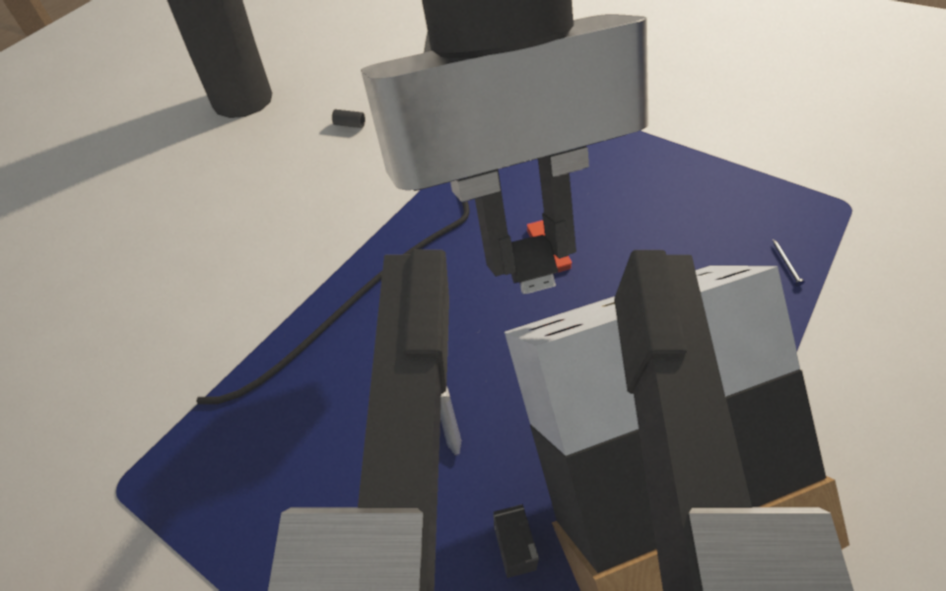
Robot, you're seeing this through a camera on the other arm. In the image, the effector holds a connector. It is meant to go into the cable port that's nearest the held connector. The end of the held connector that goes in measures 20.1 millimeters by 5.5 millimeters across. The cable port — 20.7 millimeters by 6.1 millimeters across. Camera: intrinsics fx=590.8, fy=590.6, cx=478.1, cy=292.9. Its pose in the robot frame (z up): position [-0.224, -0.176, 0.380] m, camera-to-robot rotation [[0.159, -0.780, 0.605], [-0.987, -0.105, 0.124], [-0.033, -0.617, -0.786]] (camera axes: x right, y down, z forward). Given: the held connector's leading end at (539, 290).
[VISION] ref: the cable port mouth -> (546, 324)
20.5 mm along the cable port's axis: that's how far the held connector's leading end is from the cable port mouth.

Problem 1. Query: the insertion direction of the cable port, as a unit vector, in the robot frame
[-0.64, -0.35, -0.68]
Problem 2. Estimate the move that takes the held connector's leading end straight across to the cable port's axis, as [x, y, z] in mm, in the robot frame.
[-0.4, 0.8, 0.0]
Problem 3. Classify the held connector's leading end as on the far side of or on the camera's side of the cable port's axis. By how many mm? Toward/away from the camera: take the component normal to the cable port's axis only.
Unclear from this view: probably between 5.0 mm to the camera's side and 8.0 mm to the far side. I'd look again from closer, or from another side.
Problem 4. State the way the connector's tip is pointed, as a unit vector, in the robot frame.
[-0.71, -0.35, -0.61]
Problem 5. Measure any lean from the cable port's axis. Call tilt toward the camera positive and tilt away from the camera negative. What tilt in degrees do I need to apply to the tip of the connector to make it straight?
-6°
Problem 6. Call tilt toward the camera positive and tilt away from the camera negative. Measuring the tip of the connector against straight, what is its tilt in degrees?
+6°
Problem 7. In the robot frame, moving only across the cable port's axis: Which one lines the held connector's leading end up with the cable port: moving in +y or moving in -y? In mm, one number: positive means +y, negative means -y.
0.8
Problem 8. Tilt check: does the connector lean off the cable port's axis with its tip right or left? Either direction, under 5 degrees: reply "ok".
ok
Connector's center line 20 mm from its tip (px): (530, 256)
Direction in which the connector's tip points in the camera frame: [0.25, 0.97, 0.01]
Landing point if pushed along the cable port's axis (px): (548, 324)
